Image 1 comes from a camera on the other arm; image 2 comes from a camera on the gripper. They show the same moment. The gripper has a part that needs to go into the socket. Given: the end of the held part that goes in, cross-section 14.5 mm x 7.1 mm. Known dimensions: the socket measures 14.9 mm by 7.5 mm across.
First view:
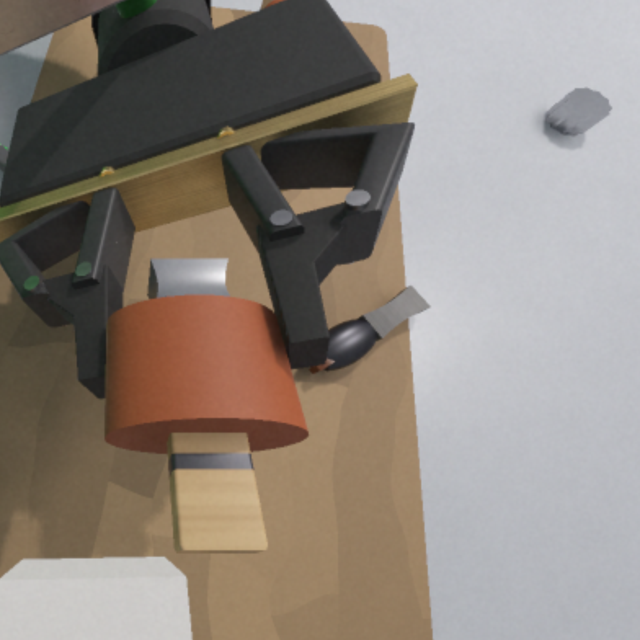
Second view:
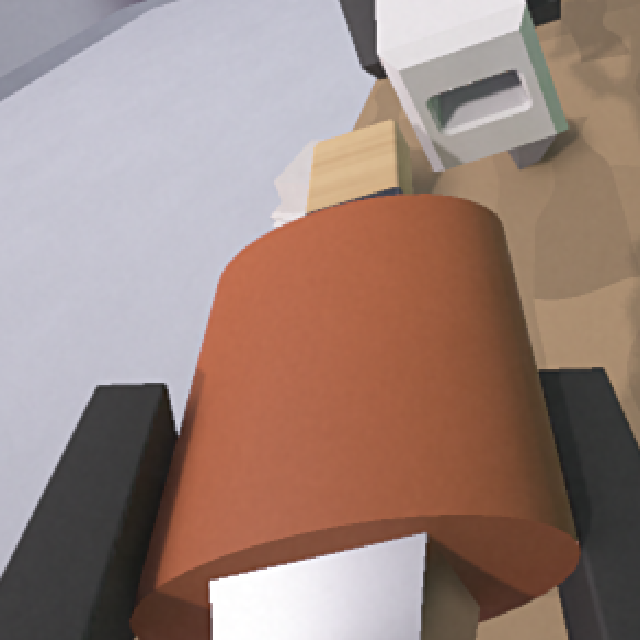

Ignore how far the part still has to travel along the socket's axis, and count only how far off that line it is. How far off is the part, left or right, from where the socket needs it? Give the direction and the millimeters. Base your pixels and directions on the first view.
20.3 mm right
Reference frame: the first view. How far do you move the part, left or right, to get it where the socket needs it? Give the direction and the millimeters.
20.3 mm left
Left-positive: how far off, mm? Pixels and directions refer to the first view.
-20.3 mm
